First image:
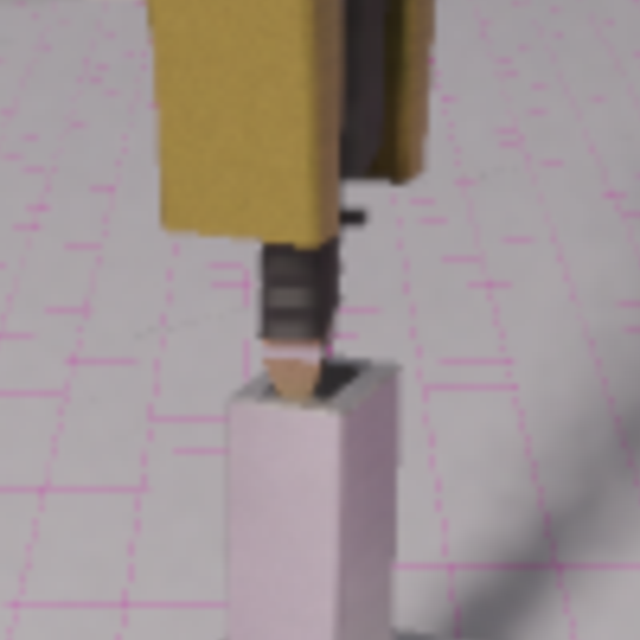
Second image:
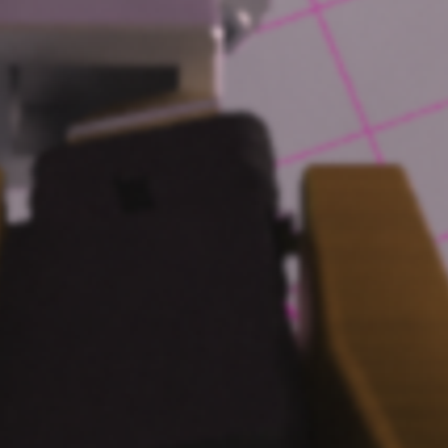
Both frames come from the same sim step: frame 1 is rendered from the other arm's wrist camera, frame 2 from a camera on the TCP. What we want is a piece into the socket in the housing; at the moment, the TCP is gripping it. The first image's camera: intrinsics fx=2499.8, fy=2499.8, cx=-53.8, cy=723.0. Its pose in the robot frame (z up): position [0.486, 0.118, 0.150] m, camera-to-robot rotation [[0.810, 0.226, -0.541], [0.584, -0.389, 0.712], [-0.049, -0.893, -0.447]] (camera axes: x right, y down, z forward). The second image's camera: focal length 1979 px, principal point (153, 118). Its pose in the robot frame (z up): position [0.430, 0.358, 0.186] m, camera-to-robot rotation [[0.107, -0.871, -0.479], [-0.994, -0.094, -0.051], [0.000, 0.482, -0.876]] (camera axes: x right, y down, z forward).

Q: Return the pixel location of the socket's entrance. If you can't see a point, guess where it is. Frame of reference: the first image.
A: (315, 380)
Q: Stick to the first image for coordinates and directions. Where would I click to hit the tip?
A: (299, 391)
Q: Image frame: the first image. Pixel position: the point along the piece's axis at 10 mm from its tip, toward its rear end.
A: (300, 303)
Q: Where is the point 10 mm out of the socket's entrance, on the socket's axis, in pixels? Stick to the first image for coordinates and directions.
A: (316, 293)
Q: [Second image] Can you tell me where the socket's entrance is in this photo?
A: (95, 111)
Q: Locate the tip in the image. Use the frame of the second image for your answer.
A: (153, 114)
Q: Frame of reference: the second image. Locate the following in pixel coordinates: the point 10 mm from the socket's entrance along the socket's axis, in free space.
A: (91, 180)
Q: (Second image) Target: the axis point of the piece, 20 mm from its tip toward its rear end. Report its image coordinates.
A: (153, 262)
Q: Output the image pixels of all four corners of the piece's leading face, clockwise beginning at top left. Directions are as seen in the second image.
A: (114, 103), (183, 89), (192, 124), (123, 138)
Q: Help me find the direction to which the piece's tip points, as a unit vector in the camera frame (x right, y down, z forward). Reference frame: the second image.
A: [0.00, -0.48, 0.88]
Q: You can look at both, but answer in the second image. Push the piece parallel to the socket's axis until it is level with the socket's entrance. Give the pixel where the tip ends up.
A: (153, 113)
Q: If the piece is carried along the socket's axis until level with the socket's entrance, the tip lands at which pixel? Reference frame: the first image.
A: (299, 392)
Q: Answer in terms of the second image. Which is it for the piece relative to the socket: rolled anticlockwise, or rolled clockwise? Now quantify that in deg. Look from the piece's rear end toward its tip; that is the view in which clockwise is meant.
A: 13° anticlockwise
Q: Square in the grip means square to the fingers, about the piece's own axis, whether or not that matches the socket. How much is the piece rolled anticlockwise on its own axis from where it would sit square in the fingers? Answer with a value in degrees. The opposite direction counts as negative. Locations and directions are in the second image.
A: +13
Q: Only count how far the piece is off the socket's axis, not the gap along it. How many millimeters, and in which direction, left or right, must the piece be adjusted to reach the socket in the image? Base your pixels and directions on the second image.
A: 4 mm, left
